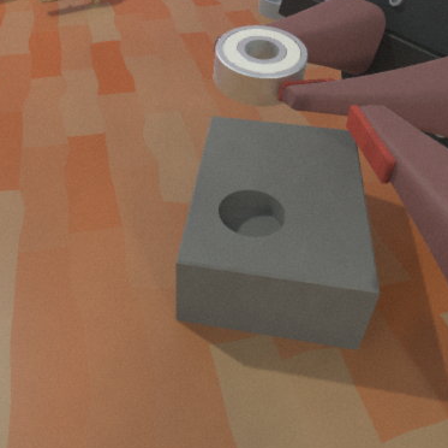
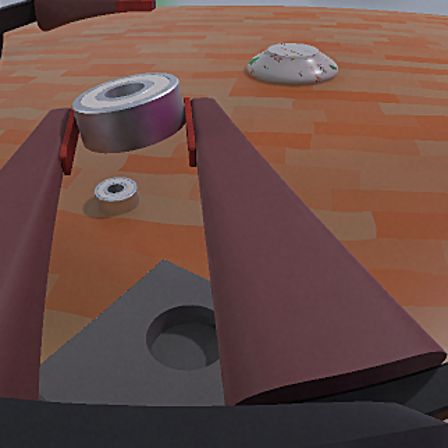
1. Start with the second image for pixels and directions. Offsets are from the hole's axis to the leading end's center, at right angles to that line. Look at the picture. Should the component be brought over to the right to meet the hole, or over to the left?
right

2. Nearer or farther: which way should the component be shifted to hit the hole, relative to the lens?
Nearer

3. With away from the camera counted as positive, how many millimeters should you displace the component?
-10.4 mm

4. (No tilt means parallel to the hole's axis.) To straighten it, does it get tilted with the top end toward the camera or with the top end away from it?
Top toward

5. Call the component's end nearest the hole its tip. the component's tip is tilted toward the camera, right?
yes

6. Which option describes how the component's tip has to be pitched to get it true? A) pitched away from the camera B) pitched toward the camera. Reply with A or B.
A

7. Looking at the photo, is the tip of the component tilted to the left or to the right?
To the right.

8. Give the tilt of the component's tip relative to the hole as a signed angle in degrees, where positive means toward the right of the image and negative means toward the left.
+7°

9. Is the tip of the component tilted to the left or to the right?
The tip is tilted to the right.
